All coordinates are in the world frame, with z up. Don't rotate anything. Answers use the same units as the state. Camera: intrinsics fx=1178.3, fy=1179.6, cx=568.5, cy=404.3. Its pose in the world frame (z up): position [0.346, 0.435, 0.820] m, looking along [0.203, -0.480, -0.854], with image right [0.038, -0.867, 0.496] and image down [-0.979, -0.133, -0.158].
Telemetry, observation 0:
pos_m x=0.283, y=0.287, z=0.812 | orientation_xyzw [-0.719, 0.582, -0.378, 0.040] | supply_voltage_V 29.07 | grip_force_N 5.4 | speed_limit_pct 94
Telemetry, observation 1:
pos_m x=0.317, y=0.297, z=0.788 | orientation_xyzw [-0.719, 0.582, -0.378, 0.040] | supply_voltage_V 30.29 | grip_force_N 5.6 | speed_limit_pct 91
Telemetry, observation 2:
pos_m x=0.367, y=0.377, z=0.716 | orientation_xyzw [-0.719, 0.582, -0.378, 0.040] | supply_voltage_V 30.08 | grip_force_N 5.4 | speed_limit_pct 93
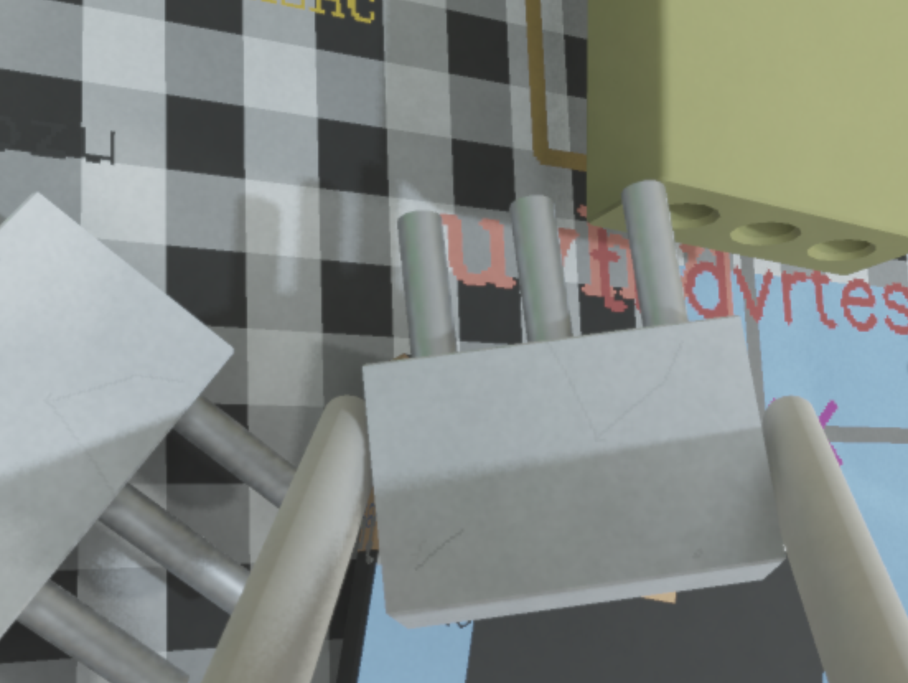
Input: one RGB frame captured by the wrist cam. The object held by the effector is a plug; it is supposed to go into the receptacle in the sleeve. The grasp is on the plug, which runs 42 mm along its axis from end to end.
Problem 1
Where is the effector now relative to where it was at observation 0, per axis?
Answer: x=0.084, y=0.090, z=-0.096

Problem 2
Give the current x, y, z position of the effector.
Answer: x=0.367, y=0.377, z=0.716

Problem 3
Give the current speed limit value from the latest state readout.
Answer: 93%

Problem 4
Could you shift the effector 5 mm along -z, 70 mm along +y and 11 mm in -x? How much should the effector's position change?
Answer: x=-0.011, y=0.070, z=-0.005
